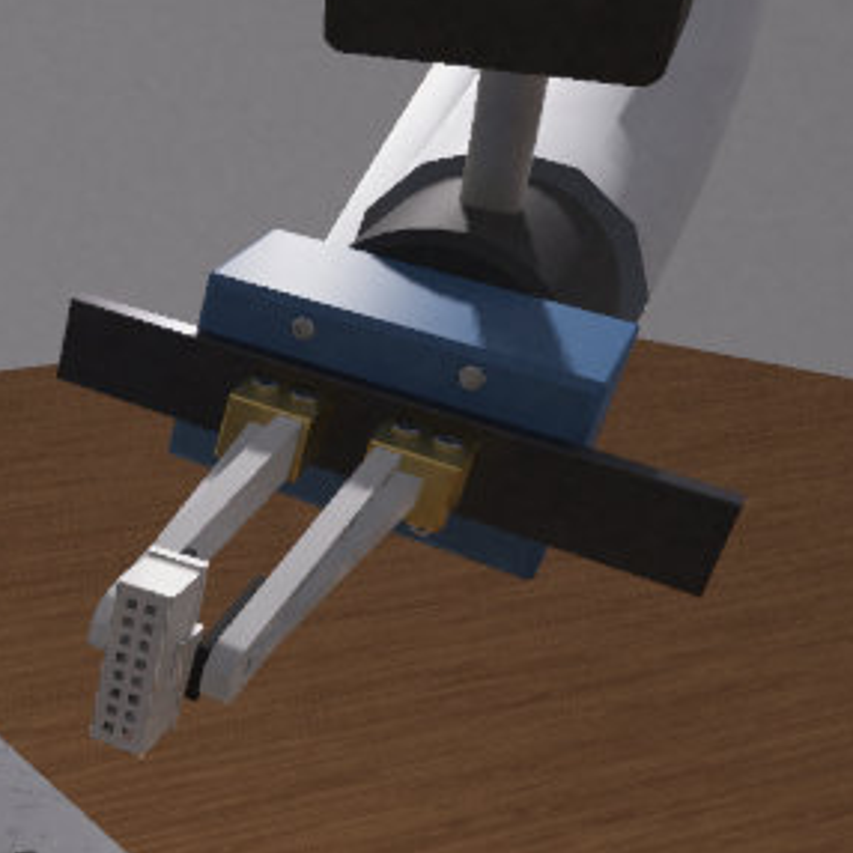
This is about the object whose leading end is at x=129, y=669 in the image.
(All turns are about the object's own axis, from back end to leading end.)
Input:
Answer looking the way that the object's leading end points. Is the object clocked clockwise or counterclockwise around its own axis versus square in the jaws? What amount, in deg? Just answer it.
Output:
Clockwise, 4.5°

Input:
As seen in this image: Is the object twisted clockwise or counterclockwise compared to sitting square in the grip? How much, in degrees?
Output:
Counterclockwise, 4.5°
